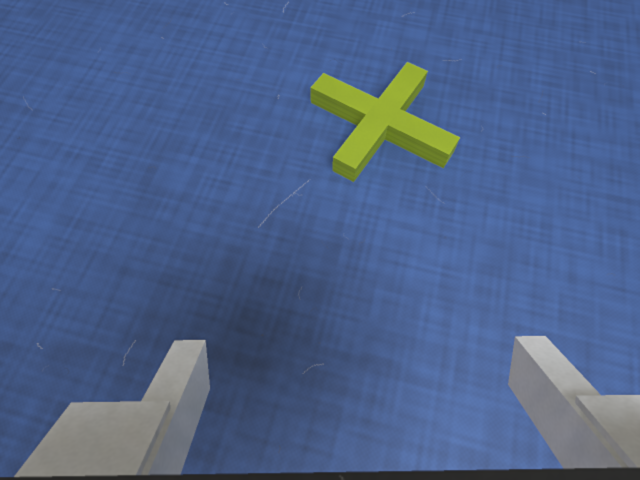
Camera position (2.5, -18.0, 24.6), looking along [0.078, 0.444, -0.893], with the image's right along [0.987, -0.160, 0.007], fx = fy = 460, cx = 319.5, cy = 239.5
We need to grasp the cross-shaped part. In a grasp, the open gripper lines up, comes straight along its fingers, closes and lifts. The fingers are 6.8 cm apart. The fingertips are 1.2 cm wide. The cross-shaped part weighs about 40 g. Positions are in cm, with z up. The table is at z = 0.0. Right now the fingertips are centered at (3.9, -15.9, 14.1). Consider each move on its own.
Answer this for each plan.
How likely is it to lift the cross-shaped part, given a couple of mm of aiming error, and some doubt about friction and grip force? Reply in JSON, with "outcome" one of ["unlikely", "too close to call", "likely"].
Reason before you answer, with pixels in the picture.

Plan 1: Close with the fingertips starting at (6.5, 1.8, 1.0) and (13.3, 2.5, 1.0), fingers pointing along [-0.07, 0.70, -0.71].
Open fingertips: (328, 127) and (426, 107)
Their height above the table: 1.0 cm
Way in: clear.
The fingers overlap it by 1.2 cm from their tips.
They meet a corner or a slope.
That's too steep for friction to hold.
Answer: {"outcome": "unlikely"}

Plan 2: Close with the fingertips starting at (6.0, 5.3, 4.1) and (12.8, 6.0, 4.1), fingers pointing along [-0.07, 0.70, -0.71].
Open fingertips: (313, 53) and (415, 34)
Their height above the table: 4.1 cm
Way in: clear.
Between the pads: nothing. They close 3.1 cm to the side of it.
Answer: {"outcome": "unlikely"}

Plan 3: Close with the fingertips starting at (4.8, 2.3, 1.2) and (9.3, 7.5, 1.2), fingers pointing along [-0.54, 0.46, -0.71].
Open fingertips: (302, 123) and (354, 59)
Their height above the table: 1.2 cm
Way in: clear.
The fingers overlap it by 0.9 cm from their tips.
Width at the pads: 1.5 cm
Once gripped, the pads press on it head-on.
Weight: about 40 g
Center of mass: (381, 119)
The pads can hold that.
Answer: {"outcome": "likely"}

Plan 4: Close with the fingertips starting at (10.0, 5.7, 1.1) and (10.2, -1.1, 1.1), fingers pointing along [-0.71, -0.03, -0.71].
Open fingertips: (368, 78) and (395, 155)
Their height above the table: 1.1 cm
Way in: clear.
The fingers overlap it by 1.1 cm from their tips.
They meet a corner or a slope.
That's too steep for friction to hold.
Answer: {"outcome": "unlikely"}

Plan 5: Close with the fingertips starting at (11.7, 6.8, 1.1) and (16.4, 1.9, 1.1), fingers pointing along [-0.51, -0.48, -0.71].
Open fingertips: (389, 63) and (473, 108)
Their height above the table: 1.1 cm
Way in: clear.
The fingers overlap it by 0.7 cm from their tips.
Width at the pads: 1.6 cm
Once gripped, the pads press on it head-on.
Weight: about 40 g
Center of mass: (381, 119)
The pads can hold that.
Answer: {"outcome": "likely"}
